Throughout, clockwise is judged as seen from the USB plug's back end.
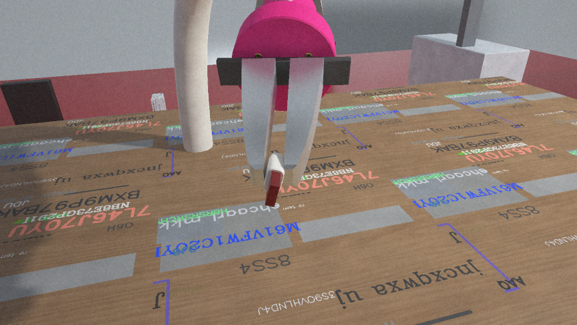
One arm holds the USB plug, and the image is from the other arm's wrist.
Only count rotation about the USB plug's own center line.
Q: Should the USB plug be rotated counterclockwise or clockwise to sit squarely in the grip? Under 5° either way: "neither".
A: clockwise
